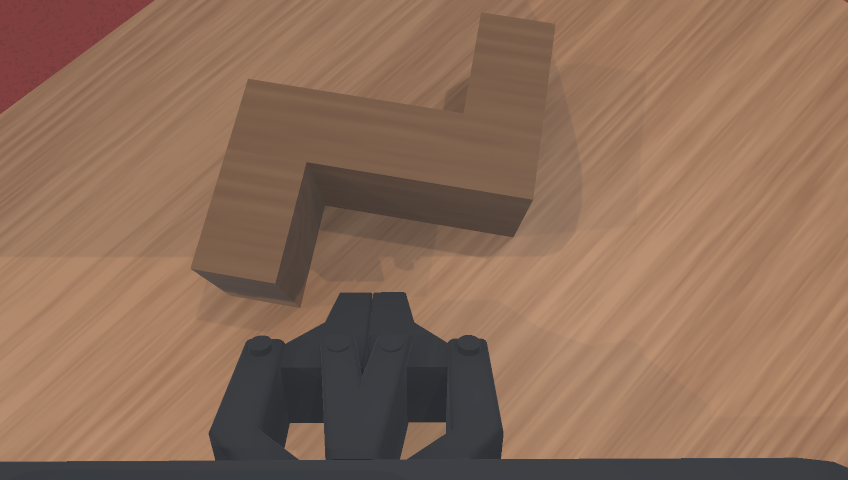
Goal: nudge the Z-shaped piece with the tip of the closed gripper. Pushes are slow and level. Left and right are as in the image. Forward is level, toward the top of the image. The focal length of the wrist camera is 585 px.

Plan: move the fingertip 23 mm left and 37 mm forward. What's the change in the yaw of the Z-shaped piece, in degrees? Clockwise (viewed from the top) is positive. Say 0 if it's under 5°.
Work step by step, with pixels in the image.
The push goes from [373, 318] to [287, 170].
In the image, it goes mostly up.
The center of mass is at [388, 162].
The push's line passes left of the center of mass.
Pushing up, left of the center of mass, turns it clockwise.
Answer: 30

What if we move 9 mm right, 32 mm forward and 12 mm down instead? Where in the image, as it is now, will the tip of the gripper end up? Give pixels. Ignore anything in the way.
[413, 206]

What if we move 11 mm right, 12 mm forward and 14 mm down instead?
[420, 283]

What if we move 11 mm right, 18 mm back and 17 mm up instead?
[419, 395]

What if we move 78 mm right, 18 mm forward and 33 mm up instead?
[773, 194]
